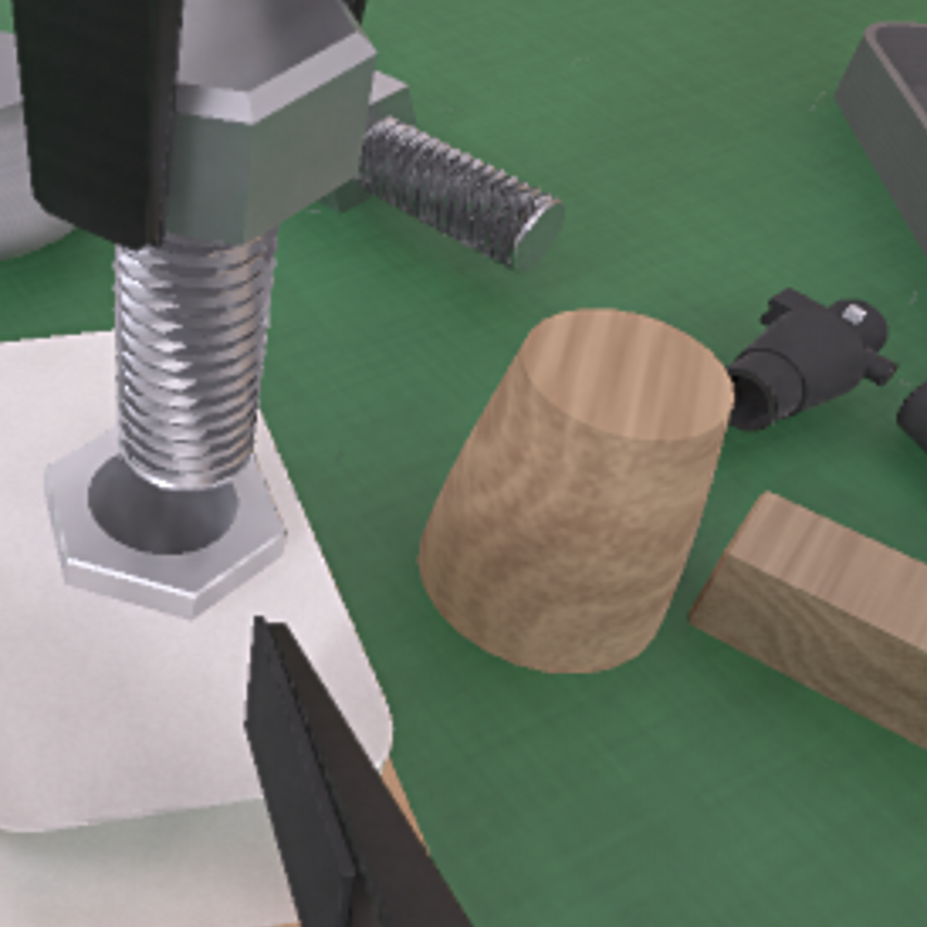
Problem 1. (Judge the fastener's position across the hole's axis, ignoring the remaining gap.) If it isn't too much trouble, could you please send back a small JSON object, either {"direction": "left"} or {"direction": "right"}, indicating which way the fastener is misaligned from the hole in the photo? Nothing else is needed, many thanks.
{"direction": "right"}
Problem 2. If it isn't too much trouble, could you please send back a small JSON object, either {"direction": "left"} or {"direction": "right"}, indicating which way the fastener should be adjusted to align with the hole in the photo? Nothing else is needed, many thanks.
{"direction": "left"}
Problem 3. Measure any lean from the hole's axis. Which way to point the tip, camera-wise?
Toward the camera.
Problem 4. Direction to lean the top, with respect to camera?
Away from the camera.
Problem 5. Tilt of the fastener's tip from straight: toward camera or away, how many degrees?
Away, 4°
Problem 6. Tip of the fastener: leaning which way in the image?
Right
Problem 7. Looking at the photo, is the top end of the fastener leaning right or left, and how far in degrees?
Left, 2°
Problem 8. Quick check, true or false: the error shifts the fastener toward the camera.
False
